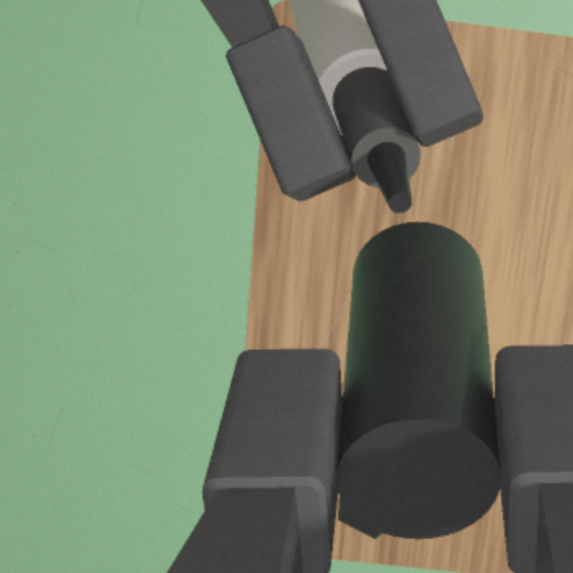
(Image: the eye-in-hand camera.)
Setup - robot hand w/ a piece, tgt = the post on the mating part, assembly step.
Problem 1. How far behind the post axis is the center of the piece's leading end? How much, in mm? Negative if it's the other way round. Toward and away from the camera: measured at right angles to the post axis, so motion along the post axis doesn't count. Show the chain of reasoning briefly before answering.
Leading end at [418, 276], post at [400, 203]
Gap along the axis ≈ 22.7 mm
Pushed straight on, it lands at [384, 167]
Its miss has a component of 38.5 px toward the viewer
Scale that way ≈ 6.56 px/mm
Offset = 38.5 / 6.56 = 5.9 mm
=> -5.9
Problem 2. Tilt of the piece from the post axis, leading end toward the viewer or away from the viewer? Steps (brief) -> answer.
Leading end at [418, 276]
30 mm back along its center line: [418, 458]
If it were straight, that would be at [478, 473]
The difference has a component of 27.0 px toward the viewer
At about 7.23 px/mm, that's 27.0 / 7.23 = 3.7 mm
Its back end leans asin(3.7 / 30) = 7° that way, so its leading end points away from the viewer
=> Away
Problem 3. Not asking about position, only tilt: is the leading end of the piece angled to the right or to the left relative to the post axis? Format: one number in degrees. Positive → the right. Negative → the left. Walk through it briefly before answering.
Leading end at [418, 276]
30 mm back along its center line: [418, 458]
If it were straight, that would be at [478, 473]
The difference has a component of 52.0 px to the left
At about 10.95 px/mm, that's 52.0 / 10.95 = 4.7 mm
Its back end leans asin(4.7 / 30) = 9° that way, so its leading end points to the right
=> +9
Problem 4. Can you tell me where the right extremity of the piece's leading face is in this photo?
[481, 263]
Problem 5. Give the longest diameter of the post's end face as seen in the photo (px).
24 px
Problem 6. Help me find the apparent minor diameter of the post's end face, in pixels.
20 px
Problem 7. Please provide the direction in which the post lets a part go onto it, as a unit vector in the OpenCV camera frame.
[-0.21, -0.67, 0.71]
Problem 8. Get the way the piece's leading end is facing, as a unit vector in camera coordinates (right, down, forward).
[-0.03, -0.62, 0.79]
